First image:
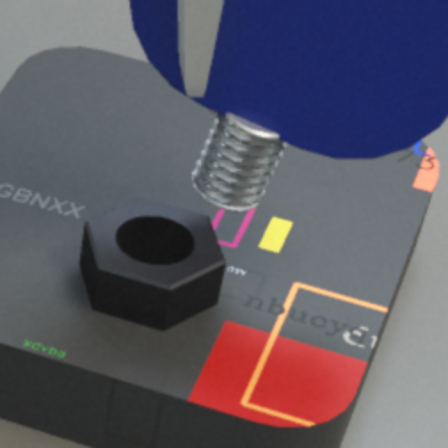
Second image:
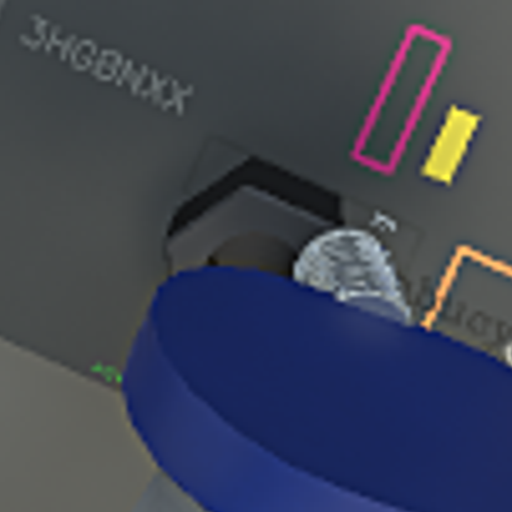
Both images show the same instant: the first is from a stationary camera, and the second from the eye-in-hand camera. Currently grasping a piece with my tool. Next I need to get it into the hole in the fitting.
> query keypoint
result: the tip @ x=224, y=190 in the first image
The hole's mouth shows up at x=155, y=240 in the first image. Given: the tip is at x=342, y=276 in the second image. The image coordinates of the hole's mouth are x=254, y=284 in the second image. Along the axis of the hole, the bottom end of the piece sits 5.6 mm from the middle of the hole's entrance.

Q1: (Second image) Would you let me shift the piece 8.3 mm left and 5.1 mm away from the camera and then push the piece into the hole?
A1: Not yet. Swing the piece's rear end 11° left, pivoting on its tip. Then make that move, and guide it straight in.
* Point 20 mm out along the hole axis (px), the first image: x=177, y=113
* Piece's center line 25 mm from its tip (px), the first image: x=296, y=29
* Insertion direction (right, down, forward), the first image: [-0.03, 0.67, 0.74]
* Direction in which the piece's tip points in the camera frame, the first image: [-0.22, 0.65, 0.73]
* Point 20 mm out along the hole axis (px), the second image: x=230, y=394
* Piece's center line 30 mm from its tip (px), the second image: x=394, y=460
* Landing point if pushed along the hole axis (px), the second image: x=345, y=249
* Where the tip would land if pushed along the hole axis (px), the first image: x=217, y=224
